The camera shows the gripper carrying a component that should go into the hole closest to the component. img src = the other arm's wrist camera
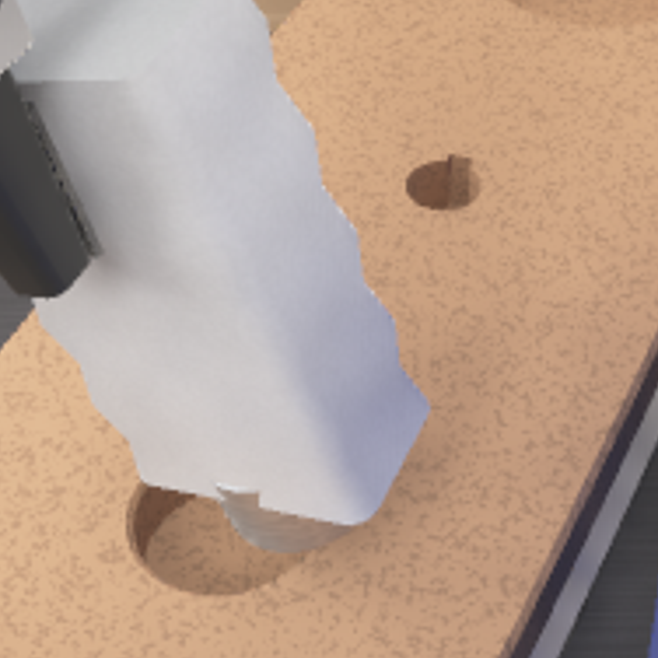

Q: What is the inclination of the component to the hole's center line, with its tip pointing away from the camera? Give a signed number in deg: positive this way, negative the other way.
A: -4
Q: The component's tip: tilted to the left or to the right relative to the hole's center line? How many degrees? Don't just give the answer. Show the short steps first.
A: Tip at [307, 489]
50 mm back along its center line: [154, 204]
If it were straight, that would be at [276, 196]
The difference has a component of 121.6 px to the left
At about 9.4 px/mm, that's 121.6 / 9.4 = 12.9 mm
Its upper end leans asin(12.9 / 50) = 15° that way, so its tip points to the right
Answer: right, 15°
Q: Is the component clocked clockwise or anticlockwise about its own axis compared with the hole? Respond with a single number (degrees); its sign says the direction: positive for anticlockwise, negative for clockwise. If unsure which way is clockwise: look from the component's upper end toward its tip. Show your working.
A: Across its tip, its midline runs from [266, 561] to [345, 421]
Matched to the hole, that would run from [266, 561] to [345, 421]
So it's rolled about 0°
Answer: 0
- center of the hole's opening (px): [223, 514]
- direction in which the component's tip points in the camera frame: [0.30, 0.62, 0.73]
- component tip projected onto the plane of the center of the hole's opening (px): [308, 503]
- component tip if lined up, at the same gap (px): [221, 499]
